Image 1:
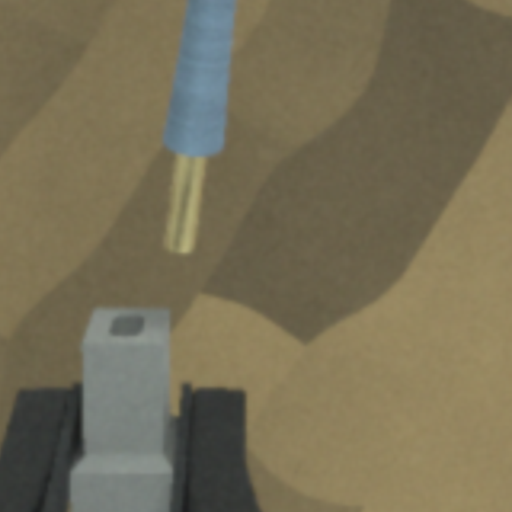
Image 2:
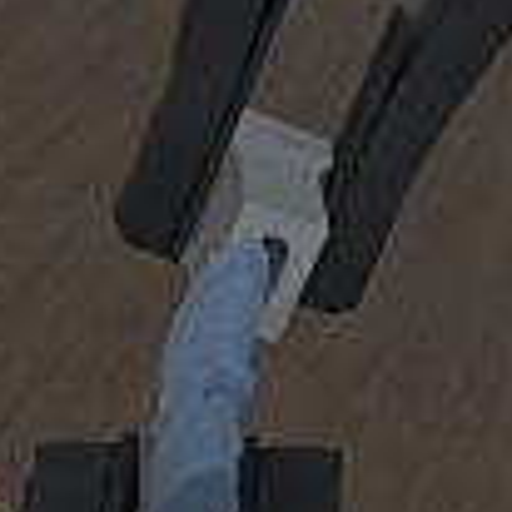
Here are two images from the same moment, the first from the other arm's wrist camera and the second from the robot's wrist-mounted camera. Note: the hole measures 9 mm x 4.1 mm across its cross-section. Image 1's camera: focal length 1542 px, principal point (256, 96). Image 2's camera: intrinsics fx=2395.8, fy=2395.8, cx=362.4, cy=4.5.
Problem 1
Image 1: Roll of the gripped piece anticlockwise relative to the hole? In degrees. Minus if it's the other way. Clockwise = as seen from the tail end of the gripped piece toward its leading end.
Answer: -1

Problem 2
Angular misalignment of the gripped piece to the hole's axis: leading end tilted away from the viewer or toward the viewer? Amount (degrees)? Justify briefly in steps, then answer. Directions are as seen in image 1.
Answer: If it were straight, the gripped piece would be seen about 75° from end-on
It's seen about 76° from end-on
Its tail end leans 76 - 75 = 1° away from the viewer, so its leading end points toward the viewer
Final answer: Toward, 1°

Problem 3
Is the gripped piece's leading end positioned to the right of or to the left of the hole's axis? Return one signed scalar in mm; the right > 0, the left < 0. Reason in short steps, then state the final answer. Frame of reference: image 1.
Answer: Leading end at (179, 244), hole at (127, 325)
Gap along the axis ≈ 11.4 mm
Pushed straight in, it lands at (180, 335)
Its miss has a component of 53.0 px to the right
Scale that way ≈ 8.21 px/mm
Offset = 53.0 / 8.21 = 6.5 mm
Final answer: 6.5

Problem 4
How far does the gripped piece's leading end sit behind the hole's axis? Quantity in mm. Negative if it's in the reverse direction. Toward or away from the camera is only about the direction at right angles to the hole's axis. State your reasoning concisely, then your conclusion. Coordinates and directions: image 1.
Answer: Image 1: leading end at (179, 244), hole at (127, 325)
Image 2: leading end at (224, 268), hole at (261, 272)
Let g be the gap along the axis, d the offset away from image 1's camera, and s the offset to the right in image 1
s ≈ 6.5 mm
In image 1 it looks 9.5 mm out along the axis: 0.95 g + 0.3 d - 0.01 s = 9.5
In image 2 it looks -1.0 mm out along the axis: 0.45 g + 0.79 d - 0.41 s = -1.0
Solving: g = 11.5 mm, d = -4.4 mm
Final answer: -4.4
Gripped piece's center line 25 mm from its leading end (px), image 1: (206, 37)
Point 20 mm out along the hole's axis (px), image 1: (125, 166)
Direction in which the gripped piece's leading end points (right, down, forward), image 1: [-0.13, 0.98, 0.14]
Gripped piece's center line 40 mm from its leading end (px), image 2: (190, 464)
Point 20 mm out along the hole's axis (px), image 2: (276, 364)
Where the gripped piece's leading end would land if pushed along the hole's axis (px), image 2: (217, 219)

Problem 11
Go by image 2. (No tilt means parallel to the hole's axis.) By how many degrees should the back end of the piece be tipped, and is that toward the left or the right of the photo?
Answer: 7°, toward the right.

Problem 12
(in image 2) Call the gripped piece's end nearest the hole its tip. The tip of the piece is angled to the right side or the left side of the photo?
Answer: It is angled to the right side.
